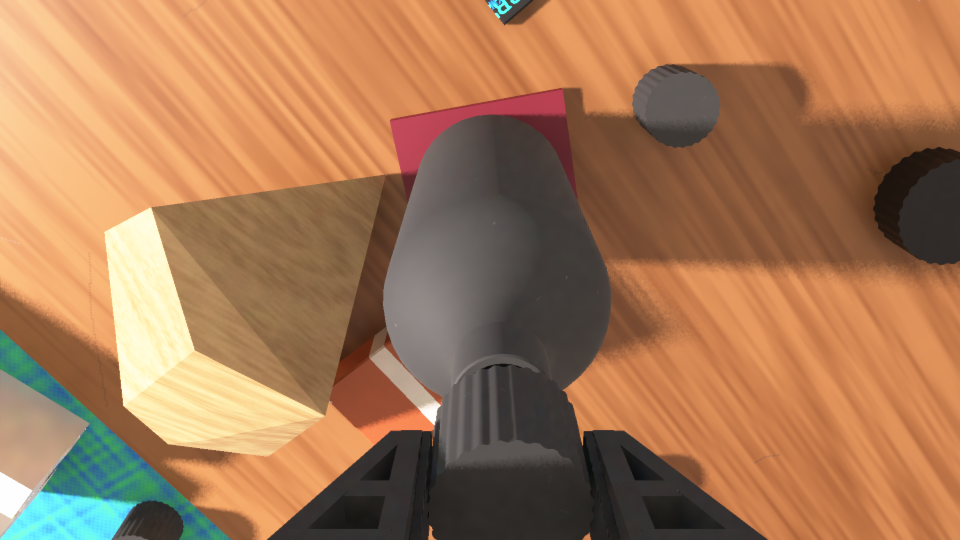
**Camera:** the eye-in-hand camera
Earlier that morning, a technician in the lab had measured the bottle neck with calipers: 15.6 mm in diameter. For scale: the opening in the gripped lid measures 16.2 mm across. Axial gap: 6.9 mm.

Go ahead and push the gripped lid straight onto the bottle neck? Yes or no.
Yes. It's lined up and straight, so guide it straight on.
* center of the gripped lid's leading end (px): [505, 427]
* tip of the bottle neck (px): [502, 401]
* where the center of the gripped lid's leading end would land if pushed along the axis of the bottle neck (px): [504, 402]
